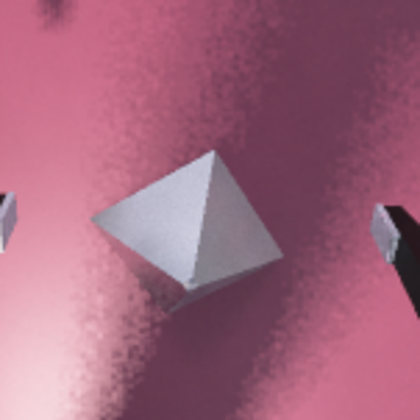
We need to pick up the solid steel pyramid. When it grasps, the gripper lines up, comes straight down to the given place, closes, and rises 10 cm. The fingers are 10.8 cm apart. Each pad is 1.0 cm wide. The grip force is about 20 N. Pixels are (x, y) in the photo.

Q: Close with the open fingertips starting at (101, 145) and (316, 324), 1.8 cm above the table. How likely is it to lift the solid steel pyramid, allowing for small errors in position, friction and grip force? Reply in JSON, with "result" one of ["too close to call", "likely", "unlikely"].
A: {"result": "unlikely"}
